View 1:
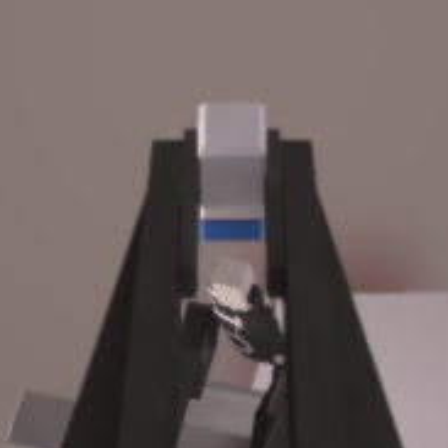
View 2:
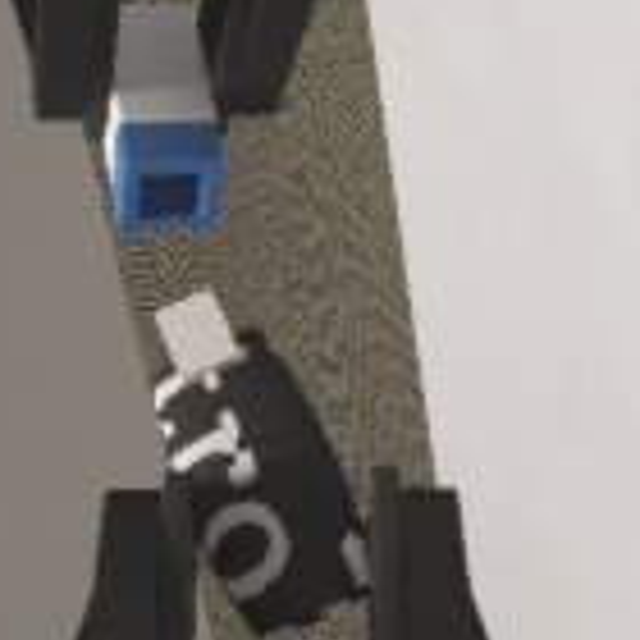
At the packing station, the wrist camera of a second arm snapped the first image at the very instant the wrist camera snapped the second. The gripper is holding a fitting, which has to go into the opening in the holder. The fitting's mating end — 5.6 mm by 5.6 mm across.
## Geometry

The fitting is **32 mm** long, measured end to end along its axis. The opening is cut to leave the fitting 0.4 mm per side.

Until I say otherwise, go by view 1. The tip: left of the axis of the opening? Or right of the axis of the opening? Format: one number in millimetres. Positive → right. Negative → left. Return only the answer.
-0.3
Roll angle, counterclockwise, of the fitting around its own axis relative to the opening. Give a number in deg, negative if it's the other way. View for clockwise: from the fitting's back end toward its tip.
21
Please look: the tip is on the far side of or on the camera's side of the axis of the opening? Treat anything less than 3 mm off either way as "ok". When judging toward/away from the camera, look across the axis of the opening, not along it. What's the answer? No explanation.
ok
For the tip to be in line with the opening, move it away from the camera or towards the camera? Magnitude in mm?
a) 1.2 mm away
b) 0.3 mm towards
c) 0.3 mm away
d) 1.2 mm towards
a
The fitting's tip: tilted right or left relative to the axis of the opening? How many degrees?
12° left
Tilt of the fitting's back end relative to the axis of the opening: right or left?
Right
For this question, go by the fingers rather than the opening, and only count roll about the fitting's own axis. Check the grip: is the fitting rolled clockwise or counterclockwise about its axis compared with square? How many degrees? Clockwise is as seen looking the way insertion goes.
13° counterclockwise
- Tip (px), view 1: x=230, y=272
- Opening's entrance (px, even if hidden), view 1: x=231, y=217
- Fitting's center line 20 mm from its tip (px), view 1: x=250, y=325
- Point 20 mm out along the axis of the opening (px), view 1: x=231, y=279
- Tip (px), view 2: x=189, y=315
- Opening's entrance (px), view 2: x=170, y=198
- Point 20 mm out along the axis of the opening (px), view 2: x=197, y=358
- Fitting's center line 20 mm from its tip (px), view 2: x=265, y=491
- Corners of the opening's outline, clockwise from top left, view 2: x=141, y=177, x=205, y=175, x=199, y=218, x=136, y=220
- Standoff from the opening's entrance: 15.8 mm
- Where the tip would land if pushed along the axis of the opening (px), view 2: x=168, y=190
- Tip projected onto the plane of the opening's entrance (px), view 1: x=230, y=222
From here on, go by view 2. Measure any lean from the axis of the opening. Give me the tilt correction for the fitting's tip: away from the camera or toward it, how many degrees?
Away from the camera, 3°
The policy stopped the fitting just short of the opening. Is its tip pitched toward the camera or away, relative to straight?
Its tip is pitched toward the camera.
